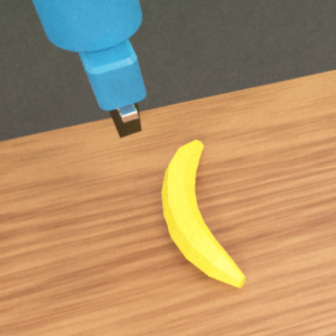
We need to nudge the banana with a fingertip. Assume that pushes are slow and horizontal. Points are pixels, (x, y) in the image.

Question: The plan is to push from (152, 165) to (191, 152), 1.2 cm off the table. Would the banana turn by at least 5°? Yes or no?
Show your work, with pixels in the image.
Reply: In the image, it goes mostly right.
The center of mass is at (189, 209).
The push's line passes above the center of mass.
Pushing right, above the center of mass, turns it clockwise.
Answer: Yes
